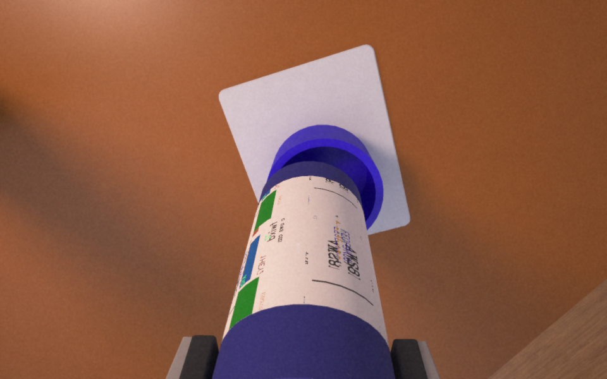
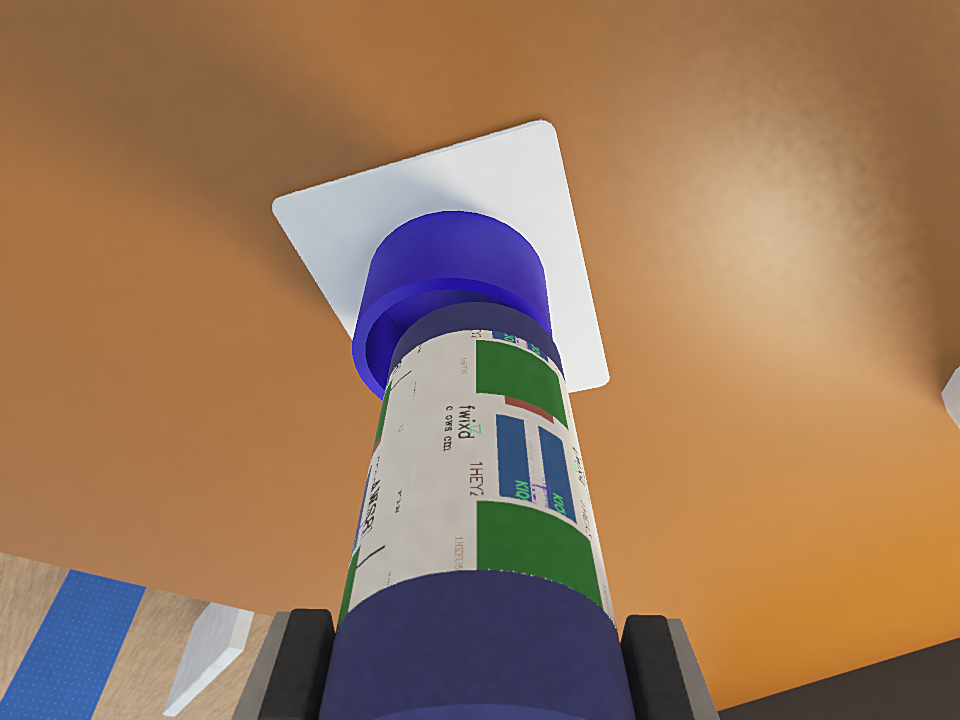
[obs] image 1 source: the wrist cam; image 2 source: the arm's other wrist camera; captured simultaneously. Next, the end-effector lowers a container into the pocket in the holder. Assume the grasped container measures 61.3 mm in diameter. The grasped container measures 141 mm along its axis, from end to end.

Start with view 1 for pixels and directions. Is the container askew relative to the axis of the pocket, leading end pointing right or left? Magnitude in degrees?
1° right
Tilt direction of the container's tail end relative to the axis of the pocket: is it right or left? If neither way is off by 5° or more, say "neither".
neither
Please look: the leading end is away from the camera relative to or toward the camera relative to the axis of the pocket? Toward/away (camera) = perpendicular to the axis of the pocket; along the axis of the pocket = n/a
away
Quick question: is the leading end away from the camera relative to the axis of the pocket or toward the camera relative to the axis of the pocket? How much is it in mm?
1.2 mm away
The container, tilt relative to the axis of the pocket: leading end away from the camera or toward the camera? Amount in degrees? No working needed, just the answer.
9° toward
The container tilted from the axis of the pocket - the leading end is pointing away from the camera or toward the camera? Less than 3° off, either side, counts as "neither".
toward
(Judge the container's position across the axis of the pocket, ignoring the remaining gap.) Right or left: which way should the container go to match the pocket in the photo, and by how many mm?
Right, 8.7 mm
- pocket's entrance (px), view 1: (324, 196)
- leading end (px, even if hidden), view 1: (310, 204)
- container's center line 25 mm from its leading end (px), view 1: (309, 229)
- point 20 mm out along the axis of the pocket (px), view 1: (325, 209)
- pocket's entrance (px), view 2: (453, 359)
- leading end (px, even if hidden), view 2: (476, 373)
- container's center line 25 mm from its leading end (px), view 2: (476, 419)
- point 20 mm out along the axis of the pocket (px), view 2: (451, 399)
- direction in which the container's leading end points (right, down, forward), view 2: [-0.01, -0.57, 0.82]
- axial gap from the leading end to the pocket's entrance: 9.0 mm
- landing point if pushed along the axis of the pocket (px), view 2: (476, 356)
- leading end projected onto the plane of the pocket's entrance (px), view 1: (310, 198)
